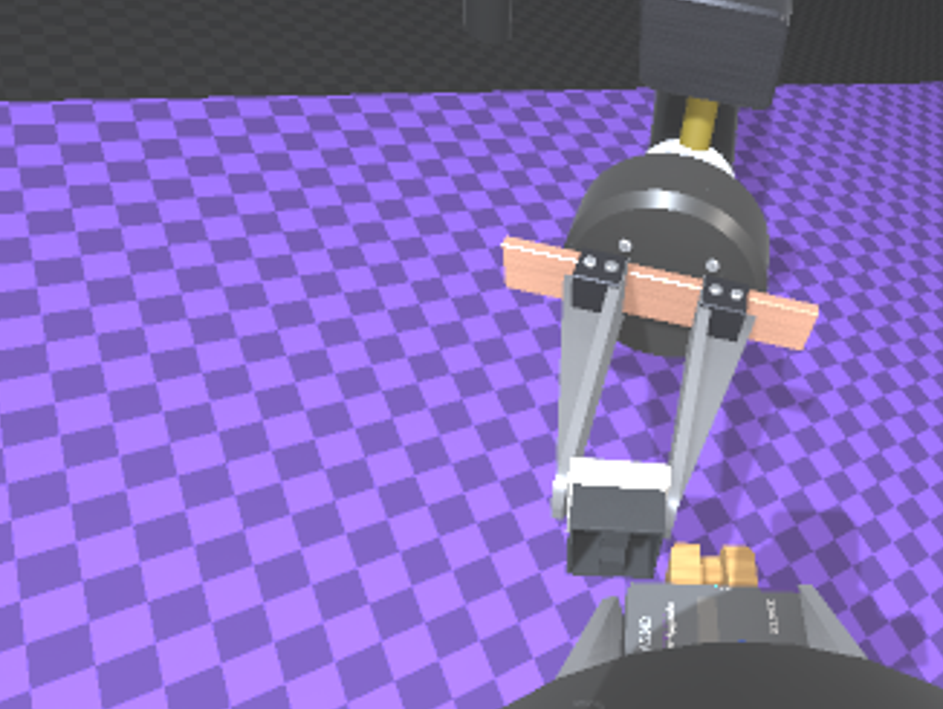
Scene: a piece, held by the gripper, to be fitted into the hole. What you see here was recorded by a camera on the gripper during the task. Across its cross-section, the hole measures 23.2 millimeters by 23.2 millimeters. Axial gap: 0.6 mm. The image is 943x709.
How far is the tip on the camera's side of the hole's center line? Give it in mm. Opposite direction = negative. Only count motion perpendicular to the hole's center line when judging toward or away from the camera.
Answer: -4.3
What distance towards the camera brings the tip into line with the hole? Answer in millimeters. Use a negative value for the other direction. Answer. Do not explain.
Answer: 4.3
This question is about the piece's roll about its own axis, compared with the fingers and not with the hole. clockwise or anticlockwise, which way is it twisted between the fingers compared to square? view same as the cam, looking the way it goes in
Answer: clockwise
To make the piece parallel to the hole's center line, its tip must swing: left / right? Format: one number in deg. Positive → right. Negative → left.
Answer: 0.0
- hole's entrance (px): (613, 554)
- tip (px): (705, 563)
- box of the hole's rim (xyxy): [570, 530, 659, 576]
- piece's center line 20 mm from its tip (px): (709, 629)
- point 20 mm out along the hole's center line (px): (609, 622)
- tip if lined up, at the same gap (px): (613, 556)
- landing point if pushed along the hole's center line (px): (705, 561)
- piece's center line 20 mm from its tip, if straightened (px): (709, 629)
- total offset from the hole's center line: 26.7 mm
